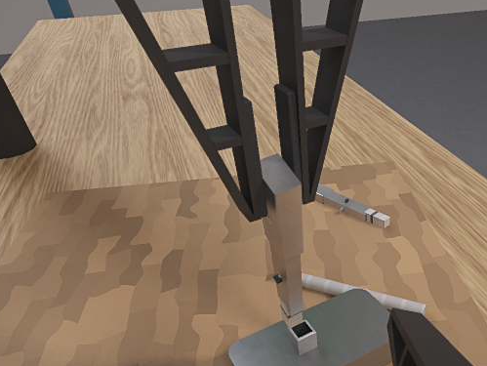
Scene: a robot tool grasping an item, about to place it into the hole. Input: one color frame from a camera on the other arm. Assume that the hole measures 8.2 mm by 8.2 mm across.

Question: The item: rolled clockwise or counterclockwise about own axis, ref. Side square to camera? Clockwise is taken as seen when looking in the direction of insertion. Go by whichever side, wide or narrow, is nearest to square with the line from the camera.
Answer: Counterclockwise
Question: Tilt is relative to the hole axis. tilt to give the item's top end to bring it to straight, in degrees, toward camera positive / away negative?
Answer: -18°
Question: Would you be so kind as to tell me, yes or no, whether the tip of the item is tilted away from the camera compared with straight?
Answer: Yes
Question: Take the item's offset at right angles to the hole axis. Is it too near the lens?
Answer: Yes
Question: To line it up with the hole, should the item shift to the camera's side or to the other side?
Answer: the other side
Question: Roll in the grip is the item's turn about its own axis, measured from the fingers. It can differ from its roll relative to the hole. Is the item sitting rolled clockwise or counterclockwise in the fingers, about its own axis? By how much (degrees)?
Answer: 1 degree counterclockwise
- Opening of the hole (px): (301, 329)
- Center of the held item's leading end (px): (292, 320)
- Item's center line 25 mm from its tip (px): (289, 294)
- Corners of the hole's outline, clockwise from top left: (290, 327), (304, 321), (312, 331), (298, 338)
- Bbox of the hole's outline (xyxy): [290, 321, 312, 338]
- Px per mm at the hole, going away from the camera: 1.5
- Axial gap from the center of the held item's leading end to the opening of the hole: 0.0102 m
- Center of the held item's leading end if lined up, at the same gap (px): (300, 315)
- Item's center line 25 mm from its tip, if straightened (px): (286, 281)
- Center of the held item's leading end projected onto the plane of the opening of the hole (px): (294, 334)
